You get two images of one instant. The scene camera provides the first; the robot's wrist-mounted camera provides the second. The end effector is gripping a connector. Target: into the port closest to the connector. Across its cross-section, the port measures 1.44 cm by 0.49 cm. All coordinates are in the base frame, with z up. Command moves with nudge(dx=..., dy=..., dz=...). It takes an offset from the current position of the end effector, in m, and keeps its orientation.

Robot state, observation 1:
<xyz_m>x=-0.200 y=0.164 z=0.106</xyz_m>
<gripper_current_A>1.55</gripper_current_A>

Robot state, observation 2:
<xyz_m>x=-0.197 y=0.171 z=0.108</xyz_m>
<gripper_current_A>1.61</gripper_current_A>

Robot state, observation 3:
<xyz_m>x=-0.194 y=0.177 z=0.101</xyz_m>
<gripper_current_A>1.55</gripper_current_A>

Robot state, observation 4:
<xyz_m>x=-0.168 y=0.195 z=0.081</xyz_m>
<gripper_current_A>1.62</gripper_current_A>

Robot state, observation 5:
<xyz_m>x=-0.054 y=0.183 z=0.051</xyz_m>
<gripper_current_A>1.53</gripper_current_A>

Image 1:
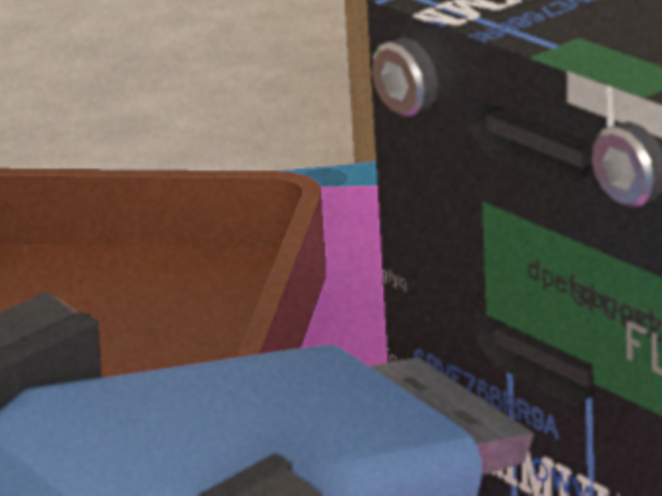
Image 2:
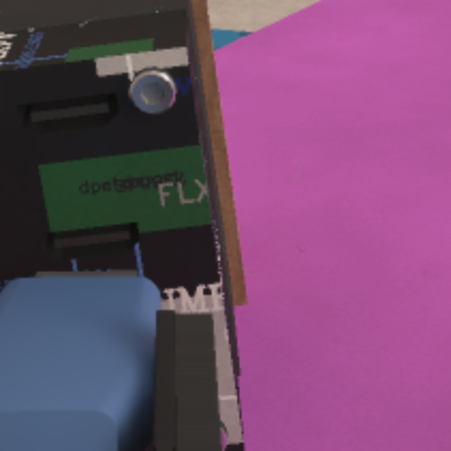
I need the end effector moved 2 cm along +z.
nudge(dx=0.000, dy=0.000, dz=0.020)

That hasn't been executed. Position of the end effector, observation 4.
x=-0.168 y=0.195 z=0.081
